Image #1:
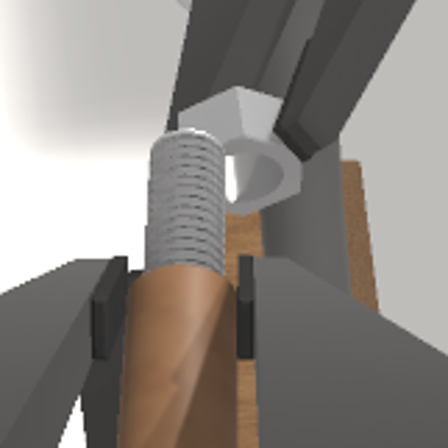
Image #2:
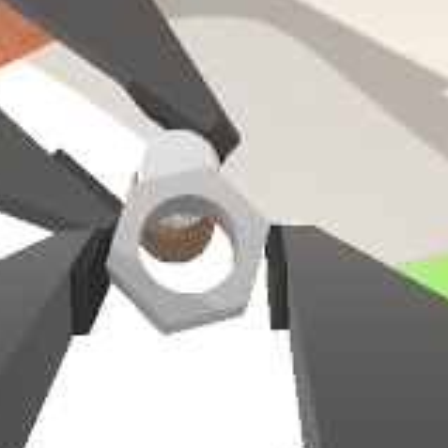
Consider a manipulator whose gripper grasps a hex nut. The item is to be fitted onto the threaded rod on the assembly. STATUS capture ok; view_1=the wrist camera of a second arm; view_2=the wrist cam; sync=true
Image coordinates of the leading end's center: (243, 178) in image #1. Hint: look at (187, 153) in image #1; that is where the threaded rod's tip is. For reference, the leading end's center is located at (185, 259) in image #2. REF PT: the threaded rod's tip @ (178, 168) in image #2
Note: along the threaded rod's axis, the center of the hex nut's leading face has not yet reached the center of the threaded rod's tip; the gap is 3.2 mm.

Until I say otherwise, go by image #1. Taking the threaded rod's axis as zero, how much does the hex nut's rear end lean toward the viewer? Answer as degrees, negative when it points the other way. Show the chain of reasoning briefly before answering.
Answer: Leading end at (243, 178)
10 mm back along its center line: (235, 121)
If it were straight, that would be at (243, 124)
The difference has a component of 3.6 px toward the viewer
At about 4.96 px/mm, that's 3.6 / 4.96 = 0.7 mm
Its rear end leans asin(0.7 / 10) = 4° that way, so its leading end points away from the viewer
Final answer: 4

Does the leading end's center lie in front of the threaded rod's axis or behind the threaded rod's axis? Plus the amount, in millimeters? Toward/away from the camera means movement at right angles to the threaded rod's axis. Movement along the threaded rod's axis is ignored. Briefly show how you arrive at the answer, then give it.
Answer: Leading end at (243, 178), threaded rod at (187, 153)
Gap along the axis ≈ 3.2 mm
Pushed straight on, it lands at (243, 196)
Its miss has a component of 42.2 px away from the viewer
Scale that way ≈ 5.06 px/mm
Offset = 42.2 / 5.06 = 8.3 mm
Final answer: 8.3 mm behind

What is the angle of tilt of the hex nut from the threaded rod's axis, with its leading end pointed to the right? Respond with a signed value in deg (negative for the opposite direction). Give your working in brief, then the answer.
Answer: Leading end at (243, 178)
10 mm back along its center line: (235, 121)
If it were straight, that would be at (243, 124)
The difference has a component of 8.2 px to the left
At about 7.16 px/mm, that's 8.2 / 7.16 = 1.1 mm
Its rear end leans asin(1.1 / 10) = 6° that way, so its leading end points to the right
Final answer: 6

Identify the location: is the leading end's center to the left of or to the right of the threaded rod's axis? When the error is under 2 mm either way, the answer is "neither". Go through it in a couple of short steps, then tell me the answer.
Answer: Leading end at (243, 178), threaded rod at (187, 153)
Gap along the axis ≈ 3.2 mm
Pushed straight on, it lands at (243, 196)
Its miss has a component of 56.2 px to the right
Scale that way ≈ 7.66 px/mm
Offset = 56.2 / 7.66 = 7.3 mm
Final answer: right
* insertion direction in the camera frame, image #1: [0.00, 0.77, -0.63]
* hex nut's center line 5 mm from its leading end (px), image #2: (187, 250)
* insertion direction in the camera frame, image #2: [-0.08, 0.14, 0.99]
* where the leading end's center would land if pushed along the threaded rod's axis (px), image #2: (185, 261)

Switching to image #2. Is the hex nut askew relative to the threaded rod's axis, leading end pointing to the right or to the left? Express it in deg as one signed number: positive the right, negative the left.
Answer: -2

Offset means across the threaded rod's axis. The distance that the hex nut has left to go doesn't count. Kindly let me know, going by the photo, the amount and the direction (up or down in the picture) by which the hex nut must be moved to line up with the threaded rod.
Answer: Up, 11.1 mm

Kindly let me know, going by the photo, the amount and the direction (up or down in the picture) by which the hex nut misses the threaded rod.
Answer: Down, 11.1 mm
